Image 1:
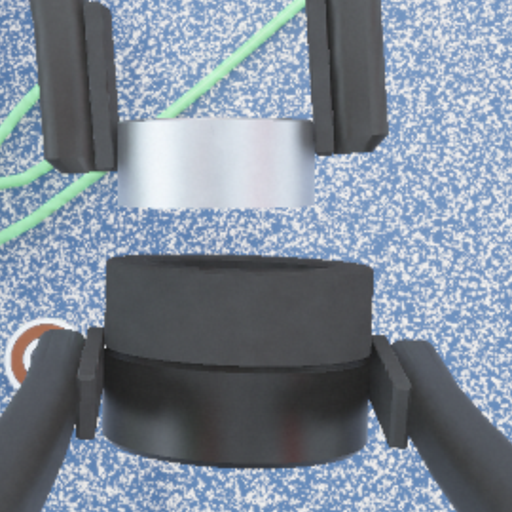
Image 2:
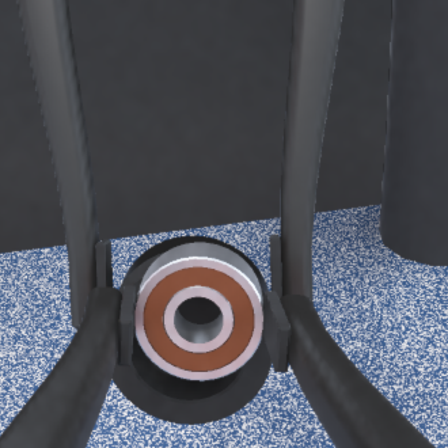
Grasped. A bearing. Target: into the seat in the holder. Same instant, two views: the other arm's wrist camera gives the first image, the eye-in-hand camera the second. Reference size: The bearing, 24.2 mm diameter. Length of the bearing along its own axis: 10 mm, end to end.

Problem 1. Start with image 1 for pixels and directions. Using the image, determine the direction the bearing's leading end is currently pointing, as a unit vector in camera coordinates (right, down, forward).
[0.00, 1.00, 0.07]

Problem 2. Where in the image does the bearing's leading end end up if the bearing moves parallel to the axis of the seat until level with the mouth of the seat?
(213, 268)

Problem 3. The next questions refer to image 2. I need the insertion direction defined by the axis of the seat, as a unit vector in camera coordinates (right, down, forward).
[0.13, -0.27, 0.95]

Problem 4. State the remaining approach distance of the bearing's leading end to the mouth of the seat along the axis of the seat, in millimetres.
7.7 mm

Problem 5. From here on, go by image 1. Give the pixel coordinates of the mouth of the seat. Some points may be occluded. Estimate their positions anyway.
(239, 262)

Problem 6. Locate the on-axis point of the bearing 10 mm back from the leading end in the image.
(215, 123)

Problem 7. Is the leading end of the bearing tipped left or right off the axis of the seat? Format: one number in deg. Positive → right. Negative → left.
+2

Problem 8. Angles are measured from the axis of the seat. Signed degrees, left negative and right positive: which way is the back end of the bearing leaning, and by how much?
-2°

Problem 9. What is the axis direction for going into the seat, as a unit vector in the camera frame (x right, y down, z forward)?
[-0.03, 1.00, 0.06]

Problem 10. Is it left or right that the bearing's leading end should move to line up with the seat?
right

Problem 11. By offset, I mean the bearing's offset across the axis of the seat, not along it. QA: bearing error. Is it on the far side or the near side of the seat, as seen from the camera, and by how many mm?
Near side, 12.8 mm

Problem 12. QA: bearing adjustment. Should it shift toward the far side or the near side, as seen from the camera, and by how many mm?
Far side, 12.8 mm

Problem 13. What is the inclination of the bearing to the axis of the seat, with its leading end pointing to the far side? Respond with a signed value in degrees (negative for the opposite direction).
+1

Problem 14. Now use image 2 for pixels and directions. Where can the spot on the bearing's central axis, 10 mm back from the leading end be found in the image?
(198, 319)

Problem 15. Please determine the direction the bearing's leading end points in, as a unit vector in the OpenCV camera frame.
[0.10, -0.26, 0.96]

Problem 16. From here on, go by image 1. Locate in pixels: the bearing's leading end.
(215, 205)

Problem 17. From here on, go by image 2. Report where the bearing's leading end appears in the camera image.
(200, 302)

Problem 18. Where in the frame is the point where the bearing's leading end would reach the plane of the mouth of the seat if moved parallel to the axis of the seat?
(202, 289)

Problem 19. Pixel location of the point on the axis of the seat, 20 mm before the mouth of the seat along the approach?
(178, 388)

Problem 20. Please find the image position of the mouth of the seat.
(186, 347)

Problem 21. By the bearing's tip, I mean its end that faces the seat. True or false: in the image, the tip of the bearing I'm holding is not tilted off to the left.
False

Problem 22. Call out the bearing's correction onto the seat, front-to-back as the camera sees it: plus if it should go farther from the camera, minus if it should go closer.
+13.2 mm

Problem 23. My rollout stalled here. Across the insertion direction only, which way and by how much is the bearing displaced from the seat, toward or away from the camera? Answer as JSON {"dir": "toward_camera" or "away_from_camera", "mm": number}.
{"dir": "toward_camera", "mm": 13.2}
